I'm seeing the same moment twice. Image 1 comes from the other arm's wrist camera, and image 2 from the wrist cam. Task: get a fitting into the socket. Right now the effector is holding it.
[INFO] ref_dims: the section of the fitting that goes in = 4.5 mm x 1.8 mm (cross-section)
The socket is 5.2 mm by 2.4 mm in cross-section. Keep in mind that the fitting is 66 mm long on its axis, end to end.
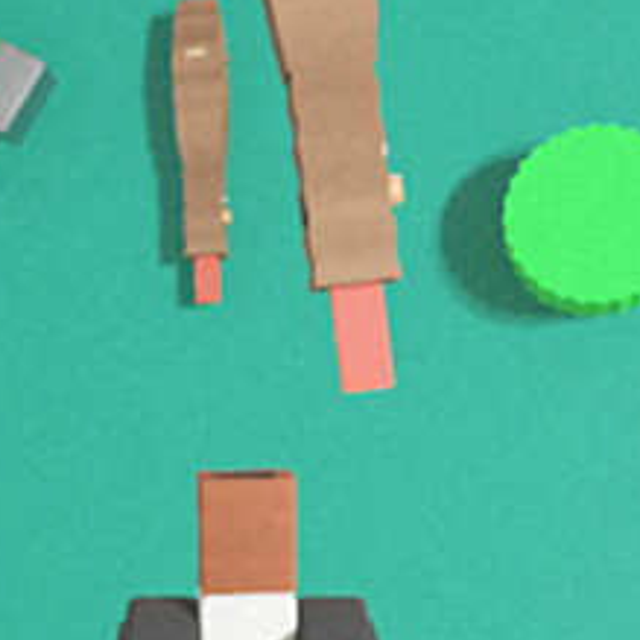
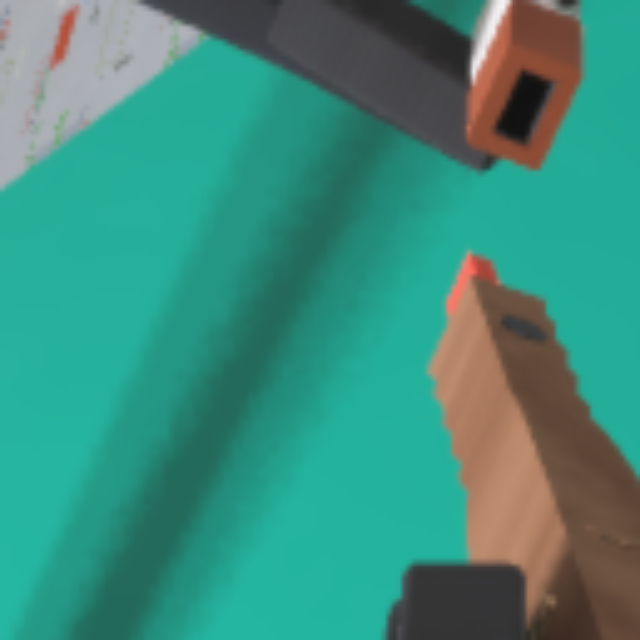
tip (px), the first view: (367, 389)
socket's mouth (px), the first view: (244, 475)
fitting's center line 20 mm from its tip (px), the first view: (340, 173)
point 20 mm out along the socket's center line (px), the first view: (242, 257)
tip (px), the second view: (468, 281)
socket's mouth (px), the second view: (524, 108)
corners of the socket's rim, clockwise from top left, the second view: (523, 72), (552, 84), (525, 143), (496, 131)
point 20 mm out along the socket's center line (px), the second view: (521, 218)
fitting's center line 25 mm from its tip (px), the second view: (519, 429)
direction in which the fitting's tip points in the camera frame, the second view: [-0.17, -0.40, 0.90]
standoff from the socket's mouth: 7.7 mm
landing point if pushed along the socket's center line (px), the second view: (470, 238)
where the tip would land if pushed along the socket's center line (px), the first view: (367, 471)

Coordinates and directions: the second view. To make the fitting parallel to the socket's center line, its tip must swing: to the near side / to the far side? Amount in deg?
3.0° to the near side

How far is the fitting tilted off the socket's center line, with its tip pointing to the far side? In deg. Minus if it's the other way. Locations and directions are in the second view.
3.0

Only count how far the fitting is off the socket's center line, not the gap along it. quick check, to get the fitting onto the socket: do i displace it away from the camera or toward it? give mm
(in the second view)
toward the camera, 10.9 mm

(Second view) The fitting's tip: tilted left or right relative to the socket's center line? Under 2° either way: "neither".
left
